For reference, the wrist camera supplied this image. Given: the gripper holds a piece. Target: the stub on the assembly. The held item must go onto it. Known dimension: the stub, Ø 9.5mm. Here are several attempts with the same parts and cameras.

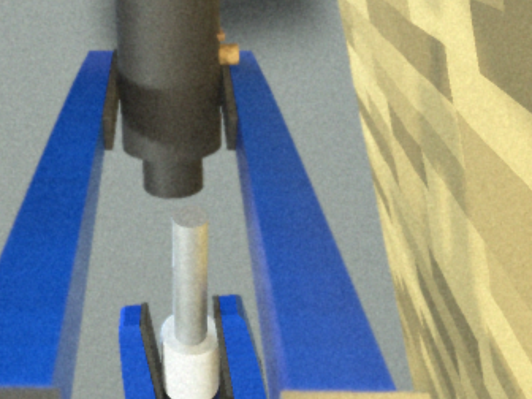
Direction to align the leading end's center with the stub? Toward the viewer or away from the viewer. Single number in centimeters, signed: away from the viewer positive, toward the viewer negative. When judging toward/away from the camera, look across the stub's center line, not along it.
0.0
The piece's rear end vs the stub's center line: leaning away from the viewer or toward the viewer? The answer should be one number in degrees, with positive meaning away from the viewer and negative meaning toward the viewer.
11
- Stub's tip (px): (190, 216)

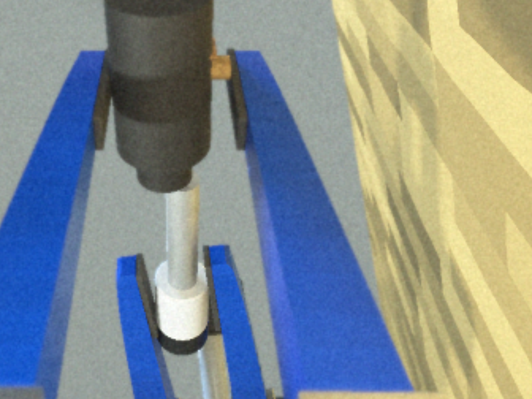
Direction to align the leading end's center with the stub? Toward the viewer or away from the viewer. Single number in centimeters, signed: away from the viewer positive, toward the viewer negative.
0.0
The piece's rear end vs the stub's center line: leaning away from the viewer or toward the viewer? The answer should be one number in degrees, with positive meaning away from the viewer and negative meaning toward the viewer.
0
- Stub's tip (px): (182, 179)

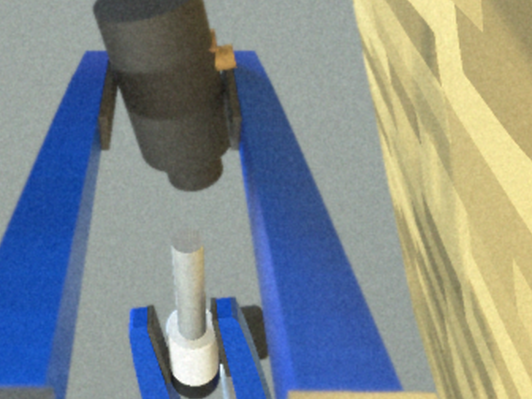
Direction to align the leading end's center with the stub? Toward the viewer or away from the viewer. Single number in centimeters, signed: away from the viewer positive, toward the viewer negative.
-0.1
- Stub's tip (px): (187, 240)
